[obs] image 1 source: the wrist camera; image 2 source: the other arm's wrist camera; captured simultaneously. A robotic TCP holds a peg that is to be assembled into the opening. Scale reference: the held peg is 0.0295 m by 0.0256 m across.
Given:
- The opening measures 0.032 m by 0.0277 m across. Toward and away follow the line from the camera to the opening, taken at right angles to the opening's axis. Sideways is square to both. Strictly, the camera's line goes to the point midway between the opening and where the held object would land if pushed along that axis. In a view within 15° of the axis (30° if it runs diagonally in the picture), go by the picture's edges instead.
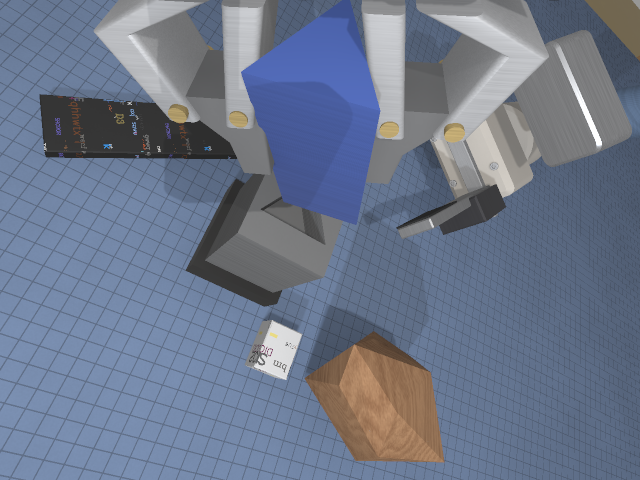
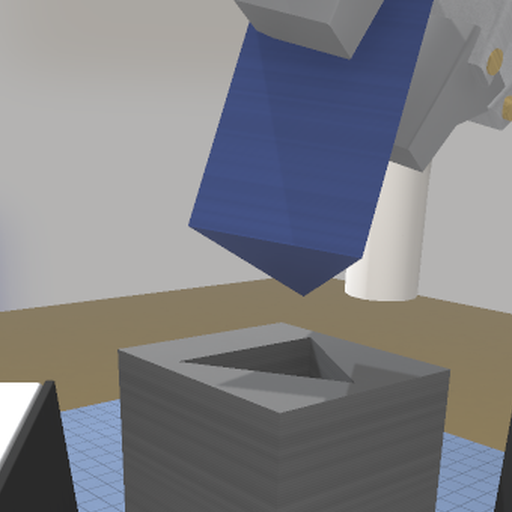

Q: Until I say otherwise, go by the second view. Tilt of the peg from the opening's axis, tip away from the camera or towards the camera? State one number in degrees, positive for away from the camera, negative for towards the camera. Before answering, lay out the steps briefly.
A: If it were straight, the peg would be seen about 82° from end-on
It's seen about 108° from end-on
Its rear end leans 108 - 82 = 26° away from the camera, so its tip points towards the camera
Answer: -26

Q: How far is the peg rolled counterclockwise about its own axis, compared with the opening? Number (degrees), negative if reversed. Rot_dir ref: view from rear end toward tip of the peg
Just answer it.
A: 1

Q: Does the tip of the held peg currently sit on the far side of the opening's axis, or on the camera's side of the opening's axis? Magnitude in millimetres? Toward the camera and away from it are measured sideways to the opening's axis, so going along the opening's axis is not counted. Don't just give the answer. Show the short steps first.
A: The second view: tip at (284, 262), opening at (280, 359)
The first view: tip at (326, 193), opening at (301, 209)
Let g be the gap along the axis, d the offset away from the second view's camera, and s the offset to the right in the second view
s ≈ 0.1 mm
In the second view it looks 16.2 mm out along the axis: 0.97 g + 0.26 d = 16.2
In the first view it looks 11.6 mm out along the axis: 0.53 g - 0.83 d + 0.18 s = 11.6
Solving: g = 17.5 mm, d = -2.8 mm
Answer: Camera's side, 2.8 mm

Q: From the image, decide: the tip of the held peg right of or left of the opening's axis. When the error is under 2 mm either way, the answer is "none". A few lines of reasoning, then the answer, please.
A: Tip at (284, 262), opening at (280, 359)
Gap along the axis ≈ 17.6 mm
Pushed straight in, it lands at (281, 363)
Its miss has a component of 0.4 px right
Scale that way ≈ 5.61 px/mm
Offset = 0.4 / 5.61 = 0.1 mm
Answer: none

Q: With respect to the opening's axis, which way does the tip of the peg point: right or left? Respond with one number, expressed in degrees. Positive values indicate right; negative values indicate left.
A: -14

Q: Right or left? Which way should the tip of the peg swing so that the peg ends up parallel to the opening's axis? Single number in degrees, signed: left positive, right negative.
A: -14
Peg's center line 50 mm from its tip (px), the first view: (324, 119)
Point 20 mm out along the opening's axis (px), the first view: (324, 193)
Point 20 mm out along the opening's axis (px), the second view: (284, 245)
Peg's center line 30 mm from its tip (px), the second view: (330, 99)
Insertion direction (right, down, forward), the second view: [-0.03, 0.93, 0.37]
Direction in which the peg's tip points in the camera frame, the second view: [-0.27, 0.96, -0.10]
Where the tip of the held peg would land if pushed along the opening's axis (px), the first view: (306, 207)

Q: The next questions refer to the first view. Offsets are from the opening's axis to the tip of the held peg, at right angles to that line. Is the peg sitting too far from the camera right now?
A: Yes

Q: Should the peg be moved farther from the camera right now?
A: No
